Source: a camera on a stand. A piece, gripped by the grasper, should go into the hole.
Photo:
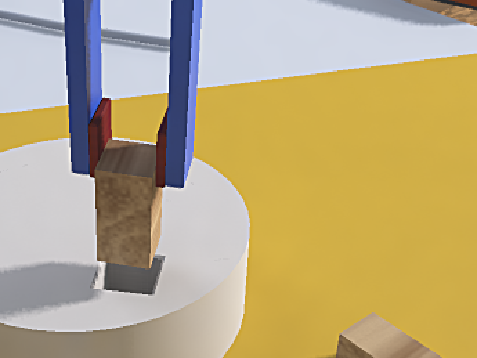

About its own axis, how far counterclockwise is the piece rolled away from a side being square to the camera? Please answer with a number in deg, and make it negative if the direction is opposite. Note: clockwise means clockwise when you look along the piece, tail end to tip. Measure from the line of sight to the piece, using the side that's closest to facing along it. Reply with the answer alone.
-12.9

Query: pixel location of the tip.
x=129, y=248

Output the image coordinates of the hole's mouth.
x=128, y=271

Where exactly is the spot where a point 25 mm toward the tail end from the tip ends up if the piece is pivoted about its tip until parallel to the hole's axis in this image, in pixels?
x=127, y=165

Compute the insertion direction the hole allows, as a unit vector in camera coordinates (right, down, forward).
[0.00, 0.80, 0.59]

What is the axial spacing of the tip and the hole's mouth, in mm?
7 mm

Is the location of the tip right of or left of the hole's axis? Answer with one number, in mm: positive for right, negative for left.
0

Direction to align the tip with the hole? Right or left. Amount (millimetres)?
0 mm

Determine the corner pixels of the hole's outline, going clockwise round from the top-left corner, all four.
x=106, y=251, x=162, y=257, x=151, y=293, x=93, y=286

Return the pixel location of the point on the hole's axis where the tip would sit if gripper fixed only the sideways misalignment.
x=127, y=248

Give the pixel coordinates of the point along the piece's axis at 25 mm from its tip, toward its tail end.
x=130, y=168

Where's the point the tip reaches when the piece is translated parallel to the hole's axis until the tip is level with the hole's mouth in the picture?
x=130, y=270
